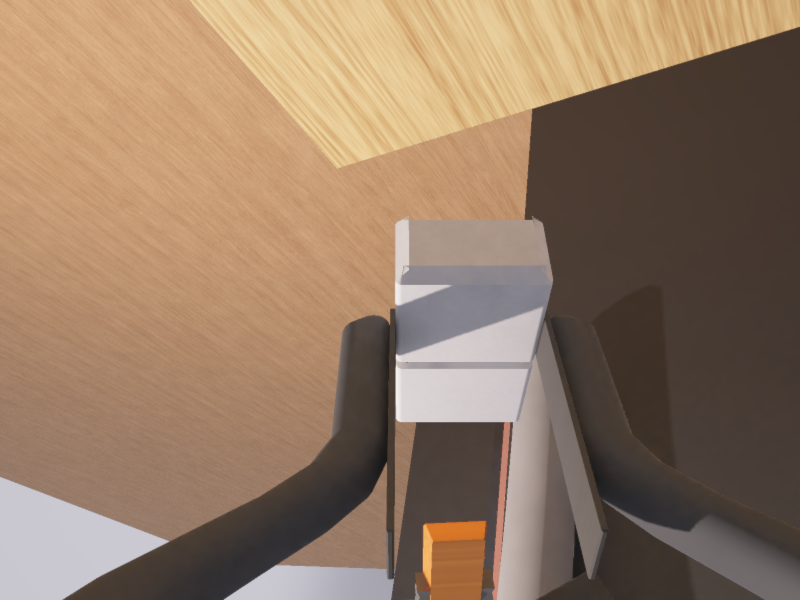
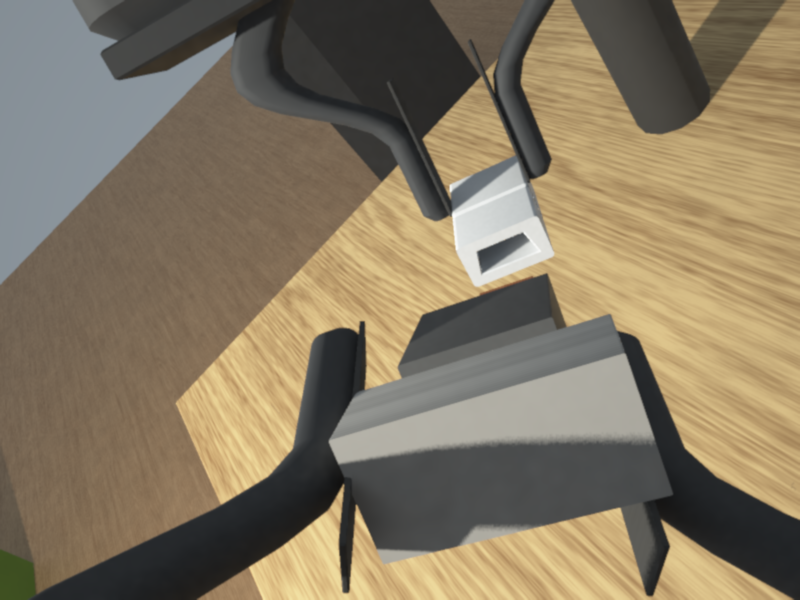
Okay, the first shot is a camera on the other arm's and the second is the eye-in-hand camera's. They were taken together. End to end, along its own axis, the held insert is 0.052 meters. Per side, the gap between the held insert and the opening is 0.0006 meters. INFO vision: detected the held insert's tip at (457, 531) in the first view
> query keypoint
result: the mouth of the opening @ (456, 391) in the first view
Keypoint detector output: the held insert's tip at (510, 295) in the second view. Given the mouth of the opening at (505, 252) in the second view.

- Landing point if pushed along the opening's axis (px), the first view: (469, 449)
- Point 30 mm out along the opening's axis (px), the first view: (445, 488)
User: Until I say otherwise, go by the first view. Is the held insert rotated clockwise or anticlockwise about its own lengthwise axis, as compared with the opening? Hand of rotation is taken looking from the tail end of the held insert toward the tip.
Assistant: Clockwise
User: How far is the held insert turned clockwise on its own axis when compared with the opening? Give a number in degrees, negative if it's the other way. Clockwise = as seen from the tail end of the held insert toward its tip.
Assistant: 3.4
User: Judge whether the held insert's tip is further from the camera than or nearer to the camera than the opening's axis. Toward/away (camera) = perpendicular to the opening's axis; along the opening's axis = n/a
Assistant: Nearer
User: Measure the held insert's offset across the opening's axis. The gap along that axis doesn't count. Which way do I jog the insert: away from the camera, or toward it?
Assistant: away
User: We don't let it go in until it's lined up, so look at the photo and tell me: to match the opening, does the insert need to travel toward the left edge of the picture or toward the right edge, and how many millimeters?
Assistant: Toward the left edge, 2.7 mm
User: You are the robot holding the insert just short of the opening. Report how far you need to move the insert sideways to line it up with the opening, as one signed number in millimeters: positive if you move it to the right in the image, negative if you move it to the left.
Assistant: -2.7 mm
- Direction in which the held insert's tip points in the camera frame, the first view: [0.00, -0.87, -0.49]
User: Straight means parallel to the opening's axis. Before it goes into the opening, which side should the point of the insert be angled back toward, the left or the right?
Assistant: It should be angled back toward the right.
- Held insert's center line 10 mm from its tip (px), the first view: (454, 575)
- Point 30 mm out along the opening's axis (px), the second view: (526, 354)
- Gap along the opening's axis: 26.4 mm
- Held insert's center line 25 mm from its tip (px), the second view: (505, 352)
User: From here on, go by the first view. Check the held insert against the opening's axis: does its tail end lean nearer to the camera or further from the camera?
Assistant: Nearer
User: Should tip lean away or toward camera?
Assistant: toward
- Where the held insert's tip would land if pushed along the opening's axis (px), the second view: (493, 212)
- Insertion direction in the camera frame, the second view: [0.01, -0.57, 0.82]
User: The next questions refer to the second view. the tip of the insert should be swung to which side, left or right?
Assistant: left
